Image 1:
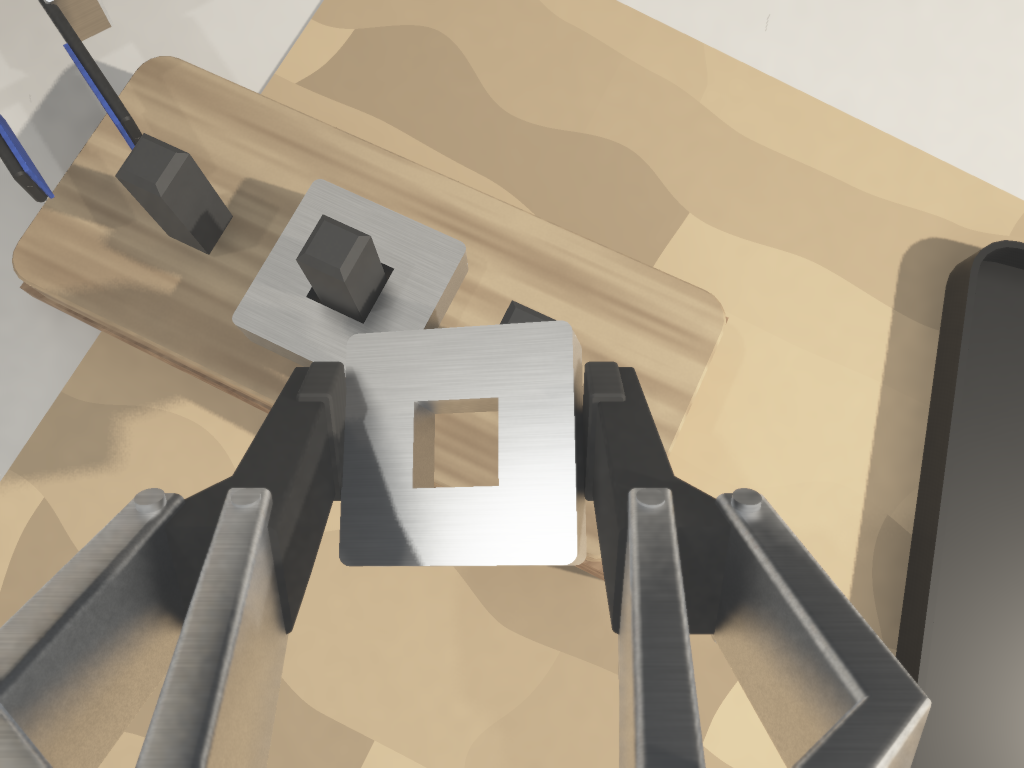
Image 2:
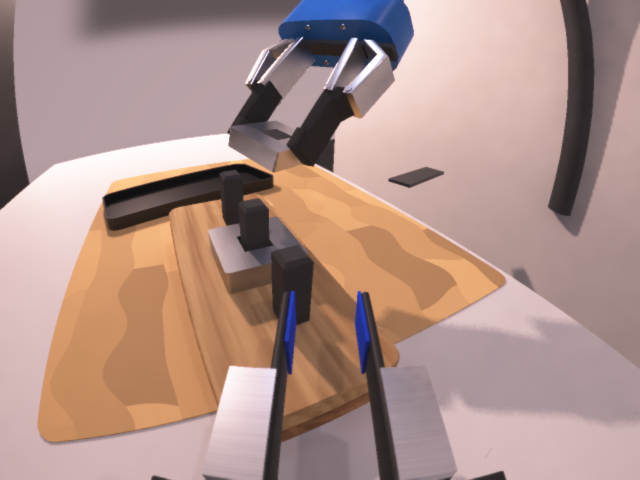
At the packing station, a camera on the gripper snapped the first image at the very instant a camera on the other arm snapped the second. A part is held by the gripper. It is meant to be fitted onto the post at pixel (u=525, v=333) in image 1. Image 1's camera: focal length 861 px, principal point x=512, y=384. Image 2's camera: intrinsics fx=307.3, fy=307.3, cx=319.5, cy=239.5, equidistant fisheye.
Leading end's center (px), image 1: x=473, y=452
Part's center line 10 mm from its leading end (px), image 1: x=461, y=446
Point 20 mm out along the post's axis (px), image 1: x=526, y=303
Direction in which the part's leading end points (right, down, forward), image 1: [0.21, 0.21, 0.96]
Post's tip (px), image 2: x=230, y=173
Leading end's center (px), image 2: x=272, y=152
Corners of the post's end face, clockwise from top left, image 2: x=222, y=171, x=235, y=169, x=238, y=174, x=225, y=176
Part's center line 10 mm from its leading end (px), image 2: x=275, y=140
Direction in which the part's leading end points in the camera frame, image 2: [-0.27, 0.77, 0.58]
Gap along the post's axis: 10 mm
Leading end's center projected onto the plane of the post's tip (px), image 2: x=272, y=165
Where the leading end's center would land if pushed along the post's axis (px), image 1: x=475, y=461
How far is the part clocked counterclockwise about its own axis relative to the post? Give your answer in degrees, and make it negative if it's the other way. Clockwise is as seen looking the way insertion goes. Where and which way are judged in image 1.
+25.8
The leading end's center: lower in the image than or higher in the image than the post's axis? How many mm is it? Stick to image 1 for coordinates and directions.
31 mm lower
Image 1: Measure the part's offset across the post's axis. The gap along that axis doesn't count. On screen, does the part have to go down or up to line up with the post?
Up
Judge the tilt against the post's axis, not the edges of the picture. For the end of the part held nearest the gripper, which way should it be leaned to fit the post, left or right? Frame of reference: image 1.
right
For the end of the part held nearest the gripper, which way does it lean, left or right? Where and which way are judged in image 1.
left
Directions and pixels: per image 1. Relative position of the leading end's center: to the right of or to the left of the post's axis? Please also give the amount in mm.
12 mm left
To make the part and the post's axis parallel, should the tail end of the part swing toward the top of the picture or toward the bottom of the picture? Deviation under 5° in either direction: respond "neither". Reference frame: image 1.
neither
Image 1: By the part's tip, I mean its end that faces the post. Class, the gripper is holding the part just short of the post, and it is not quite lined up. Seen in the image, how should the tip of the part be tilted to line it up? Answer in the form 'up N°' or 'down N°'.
down 2.8°
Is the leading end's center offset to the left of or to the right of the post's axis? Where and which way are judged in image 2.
Right
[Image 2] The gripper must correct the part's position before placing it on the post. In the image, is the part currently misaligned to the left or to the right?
To the right
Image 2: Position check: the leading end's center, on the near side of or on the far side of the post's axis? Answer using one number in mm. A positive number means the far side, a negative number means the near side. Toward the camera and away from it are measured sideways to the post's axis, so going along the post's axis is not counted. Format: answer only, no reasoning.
+13
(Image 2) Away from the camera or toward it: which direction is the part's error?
Away from the camera.
